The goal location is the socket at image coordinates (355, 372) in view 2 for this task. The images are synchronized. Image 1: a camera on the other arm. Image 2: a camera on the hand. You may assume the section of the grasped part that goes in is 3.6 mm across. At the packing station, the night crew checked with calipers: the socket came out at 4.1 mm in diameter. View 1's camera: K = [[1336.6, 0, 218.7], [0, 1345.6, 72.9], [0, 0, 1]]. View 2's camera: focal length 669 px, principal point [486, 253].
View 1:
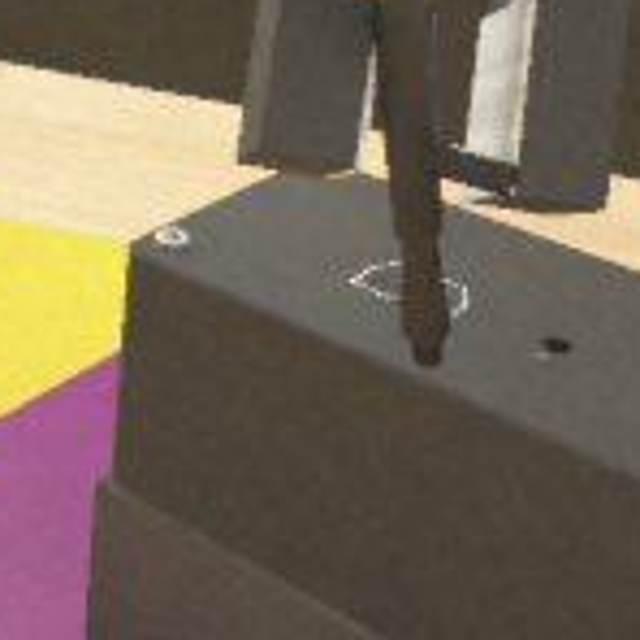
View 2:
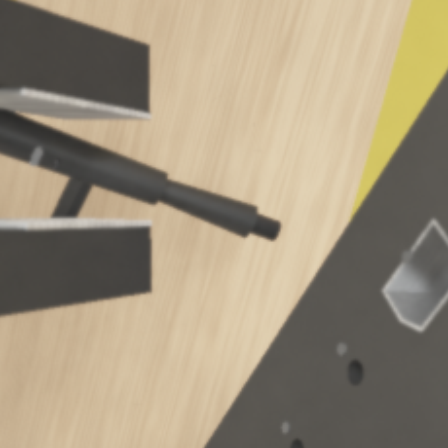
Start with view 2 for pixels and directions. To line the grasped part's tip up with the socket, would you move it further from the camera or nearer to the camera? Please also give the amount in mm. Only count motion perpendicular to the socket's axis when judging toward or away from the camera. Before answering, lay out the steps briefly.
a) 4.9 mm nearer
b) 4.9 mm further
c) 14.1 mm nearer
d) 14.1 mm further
View 2: leading end at [276, 231], socket at [355, 372]
View 1: leading end at [428, 357], socket at [556, 345]
Let g be the gap along the axis, d the offset away from view 2's camera, and s the offset downward in view 2
s ≈ -22.6 mm
In view 2 it looks 12.1 mm out along the axis: 0.79 g + 0.61 d + 0.08 s = 12.1
In view 1 it looks -4.8 mm out along the axis: 0.88 g - 0.42 d + 0.21 s = -4.8
Solving: g = 6.7 mm, d = 14.1 mm
Answer: c
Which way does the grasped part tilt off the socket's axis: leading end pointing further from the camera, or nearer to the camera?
Nearer
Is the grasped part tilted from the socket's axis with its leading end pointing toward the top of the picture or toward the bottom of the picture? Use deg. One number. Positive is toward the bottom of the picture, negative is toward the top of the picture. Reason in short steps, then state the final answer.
Leading end at [276, 231]
30 mm back along its center line: [79, 159]
If it were straight, that would be at [76, 208]
The difference has a component of 54.5 px toward the top of the picture
At about 7.2 px/mm, that's 54.5 / 7.2 = 7.6 mm
Its back end leans asin(7.6 / 30) = 15° that way, so its leading end points toward the bottom of the picture
Answer: 15
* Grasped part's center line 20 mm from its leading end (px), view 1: [417, 218]
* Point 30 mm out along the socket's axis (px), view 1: [599, 127]
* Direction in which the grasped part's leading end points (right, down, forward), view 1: [0.14, 0.85, 0.51]
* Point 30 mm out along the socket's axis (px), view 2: [162, 386]
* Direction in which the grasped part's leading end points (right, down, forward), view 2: [0.75, 0.32, 0.58]
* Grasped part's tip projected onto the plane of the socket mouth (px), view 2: [310, 235]
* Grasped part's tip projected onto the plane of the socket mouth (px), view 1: [420, 408]
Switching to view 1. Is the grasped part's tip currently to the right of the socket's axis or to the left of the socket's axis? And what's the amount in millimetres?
14.7 mm left
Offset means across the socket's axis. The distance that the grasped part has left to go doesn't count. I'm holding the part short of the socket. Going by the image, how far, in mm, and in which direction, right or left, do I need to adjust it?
14.7 mm, right
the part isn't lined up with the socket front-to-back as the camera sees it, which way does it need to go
back, away from the camera
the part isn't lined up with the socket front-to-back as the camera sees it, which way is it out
forward, toward the camera
